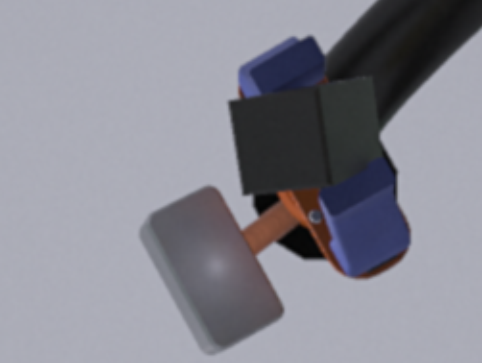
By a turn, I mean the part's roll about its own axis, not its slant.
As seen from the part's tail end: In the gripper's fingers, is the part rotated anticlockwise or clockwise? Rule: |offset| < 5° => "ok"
anticlockwise
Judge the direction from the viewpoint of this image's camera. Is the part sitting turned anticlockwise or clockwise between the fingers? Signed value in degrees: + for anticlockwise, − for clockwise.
-24
